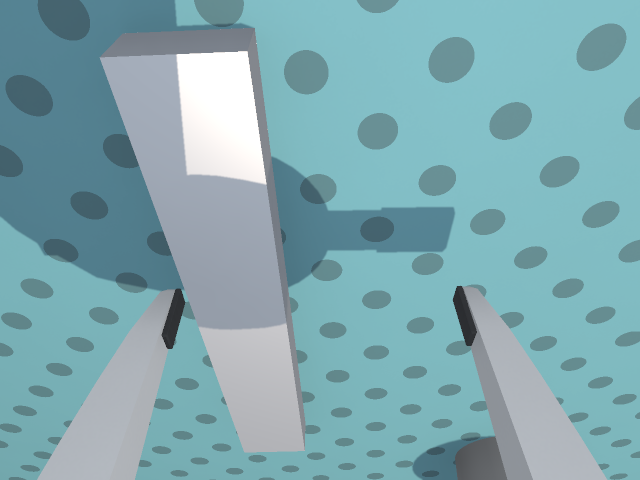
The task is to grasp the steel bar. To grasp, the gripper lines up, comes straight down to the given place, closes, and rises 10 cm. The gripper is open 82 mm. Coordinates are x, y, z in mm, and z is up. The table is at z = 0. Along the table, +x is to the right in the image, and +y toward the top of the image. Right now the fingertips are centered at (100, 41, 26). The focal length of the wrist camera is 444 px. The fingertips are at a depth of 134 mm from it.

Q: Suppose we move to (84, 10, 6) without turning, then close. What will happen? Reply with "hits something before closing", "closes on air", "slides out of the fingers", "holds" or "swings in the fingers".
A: holds

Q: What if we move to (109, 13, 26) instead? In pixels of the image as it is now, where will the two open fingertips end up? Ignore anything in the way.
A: (226, 348) and (463, 346)

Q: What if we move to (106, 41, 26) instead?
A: (204, 294) and (474, 292)
